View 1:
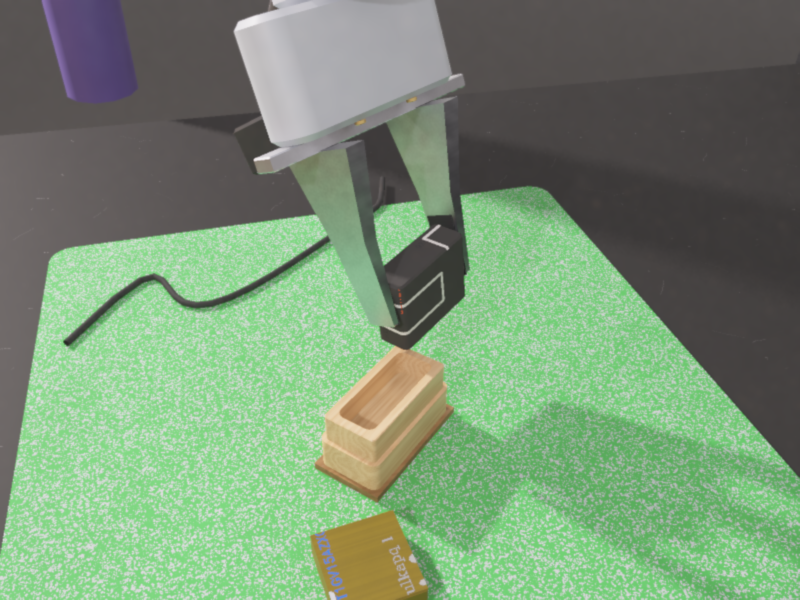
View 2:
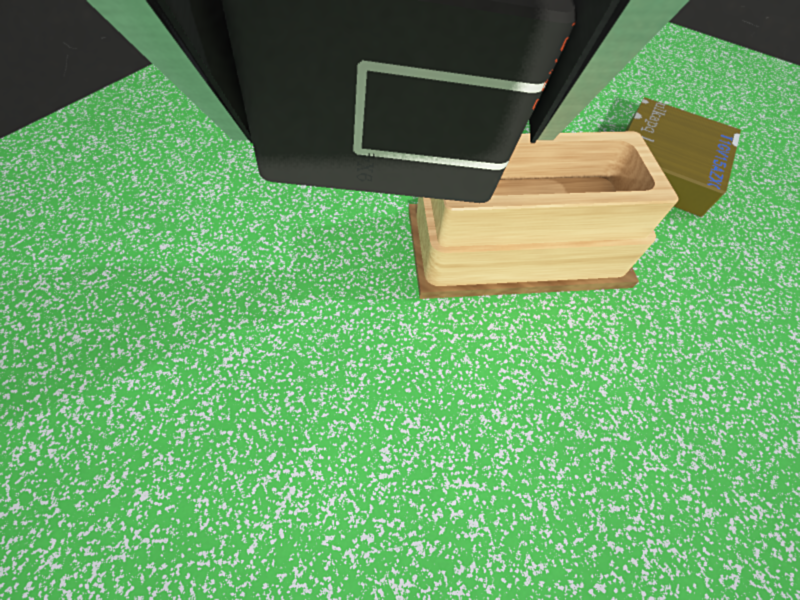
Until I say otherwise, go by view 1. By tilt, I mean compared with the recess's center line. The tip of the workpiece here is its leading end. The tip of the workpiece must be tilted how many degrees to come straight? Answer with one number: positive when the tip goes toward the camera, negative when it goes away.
+3°
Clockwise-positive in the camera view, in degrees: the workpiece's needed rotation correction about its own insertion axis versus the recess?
-5°
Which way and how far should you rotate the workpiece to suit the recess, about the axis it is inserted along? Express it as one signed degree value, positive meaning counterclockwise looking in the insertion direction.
+5°
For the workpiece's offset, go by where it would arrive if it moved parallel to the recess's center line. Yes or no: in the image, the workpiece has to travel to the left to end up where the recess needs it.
Yes
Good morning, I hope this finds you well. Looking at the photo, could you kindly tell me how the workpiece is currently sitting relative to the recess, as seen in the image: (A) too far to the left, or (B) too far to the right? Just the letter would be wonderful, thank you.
B
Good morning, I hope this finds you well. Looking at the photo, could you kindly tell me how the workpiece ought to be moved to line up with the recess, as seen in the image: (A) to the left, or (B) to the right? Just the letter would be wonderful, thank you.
A
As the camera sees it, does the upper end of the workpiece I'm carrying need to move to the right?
Yes
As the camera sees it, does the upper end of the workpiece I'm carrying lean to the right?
No
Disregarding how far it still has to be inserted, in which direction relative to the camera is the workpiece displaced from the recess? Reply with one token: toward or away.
away
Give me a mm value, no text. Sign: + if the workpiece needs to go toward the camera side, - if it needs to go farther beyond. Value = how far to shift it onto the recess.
41
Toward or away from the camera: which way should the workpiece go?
Toward the camera
